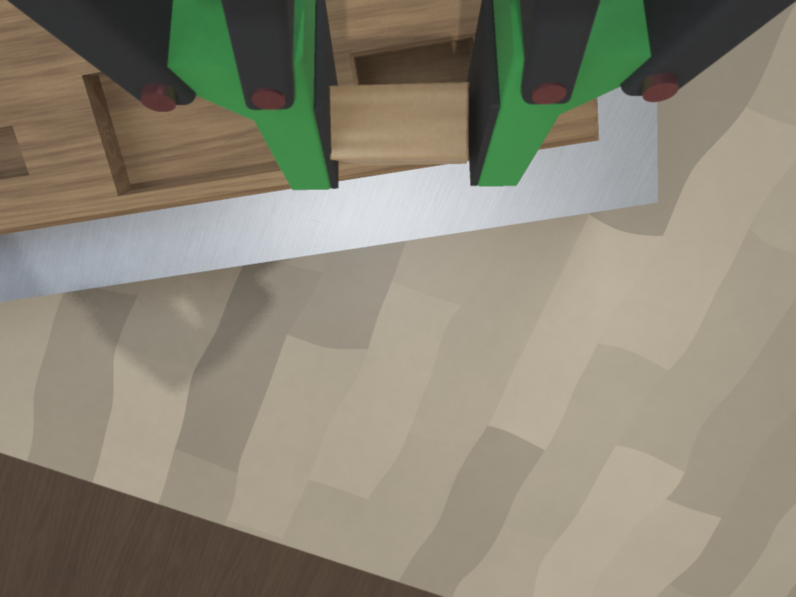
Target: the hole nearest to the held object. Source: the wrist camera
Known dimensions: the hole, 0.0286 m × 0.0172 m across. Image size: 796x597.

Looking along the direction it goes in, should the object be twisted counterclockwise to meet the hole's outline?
Yes.
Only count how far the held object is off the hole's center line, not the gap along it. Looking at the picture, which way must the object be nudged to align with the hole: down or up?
Up
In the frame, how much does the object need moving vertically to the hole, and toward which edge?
11.3 mm, toward the top edge
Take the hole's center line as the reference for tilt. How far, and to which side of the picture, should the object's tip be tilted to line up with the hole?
7° to the left
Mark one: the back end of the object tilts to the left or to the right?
left
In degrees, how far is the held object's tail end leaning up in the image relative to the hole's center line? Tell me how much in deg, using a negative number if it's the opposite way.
+9
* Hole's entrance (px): [418, 85]
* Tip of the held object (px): [416, 138]
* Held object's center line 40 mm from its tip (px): [398, 121]
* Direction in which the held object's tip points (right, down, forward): [0.12, -0.19, 0.97]
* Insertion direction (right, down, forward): [0.00, -0.34, 0.94]
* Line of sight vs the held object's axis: 6°
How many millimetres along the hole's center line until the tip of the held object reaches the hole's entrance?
Hard to tell when looking along the axis: roughly 7 to 24 mm. A side view would settle it.
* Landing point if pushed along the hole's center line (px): [414, 134]
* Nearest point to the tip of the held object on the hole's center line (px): [420, 85]
